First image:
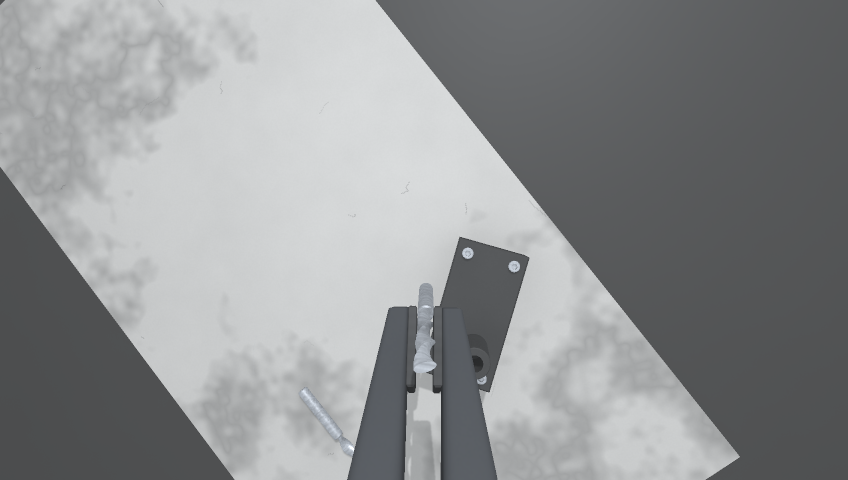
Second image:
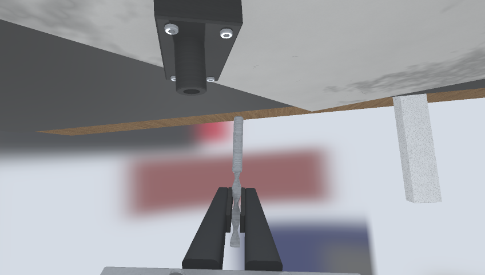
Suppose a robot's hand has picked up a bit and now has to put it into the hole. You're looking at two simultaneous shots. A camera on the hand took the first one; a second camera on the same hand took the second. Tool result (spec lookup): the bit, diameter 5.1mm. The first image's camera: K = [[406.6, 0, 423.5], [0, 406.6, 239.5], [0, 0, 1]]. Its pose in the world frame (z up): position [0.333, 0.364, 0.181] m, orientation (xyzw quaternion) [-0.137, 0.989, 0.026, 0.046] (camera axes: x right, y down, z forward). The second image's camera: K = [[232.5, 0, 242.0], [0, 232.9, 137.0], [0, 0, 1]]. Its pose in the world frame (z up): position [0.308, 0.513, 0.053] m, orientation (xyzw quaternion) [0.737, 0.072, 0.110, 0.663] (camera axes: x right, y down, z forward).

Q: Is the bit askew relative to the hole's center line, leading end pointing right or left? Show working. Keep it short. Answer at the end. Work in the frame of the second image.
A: Leading end at (238, 117)
50 mm back along its center line: (235, 212)
If it were straight, that would be at (244, 210)
The difference has a component of 9.6 px left
At about 1.93 px/mm, that's 9.6 / 1.93 = 5.0 mm
Its rear end leans asin(5.0 / 50) = 6° that way, so its leading end points right
So: Right

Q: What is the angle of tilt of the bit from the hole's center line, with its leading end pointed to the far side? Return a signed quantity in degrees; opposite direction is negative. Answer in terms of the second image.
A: 5

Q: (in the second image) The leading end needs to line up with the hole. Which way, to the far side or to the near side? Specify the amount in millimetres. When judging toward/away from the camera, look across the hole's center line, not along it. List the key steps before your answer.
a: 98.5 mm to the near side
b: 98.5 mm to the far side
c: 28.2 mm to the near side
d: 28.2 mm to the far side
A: The second image: leading end at (238, 117), hole at (191, 91)
The first image: leading end at (426, 289), hole at (474, 364)
Let g be the gap along the axis, d the offset away from the second image's camera, and s the offset to the right in the second image
s ≈ 21.5 mm
In the second image it looks 13.8 mm out along the axis: 0.96 g + 0.29 d - 0.03 s = 13.8
In the first image it looks -27.7 mm out along the axis: 0.33 g - 0.93 d - 0.17 s = -27.7
Solving: g = 6.5 mm, d = 28.2 mm
So: c
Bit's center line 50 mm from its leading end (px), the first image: (425, 339)
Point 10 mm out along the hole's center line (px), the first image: (475, 373)
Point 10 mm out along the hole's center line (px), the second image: (192, 115)
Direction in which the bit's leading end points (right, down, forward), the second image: [0.02, -0.98, 0.19]
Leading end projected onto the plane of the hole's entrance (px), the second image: (237, 105)
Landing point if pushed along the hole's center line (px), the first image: (427, 286)

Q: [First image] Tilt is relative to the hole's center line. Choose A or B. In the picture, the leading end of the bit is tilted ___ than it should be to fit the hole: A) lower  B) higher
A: B

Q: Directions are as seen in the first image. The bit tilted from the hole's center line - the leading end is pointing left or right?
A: Left

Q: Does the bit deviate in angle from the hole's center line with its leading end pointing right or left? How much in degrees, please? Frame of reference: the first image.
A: Left, 5°
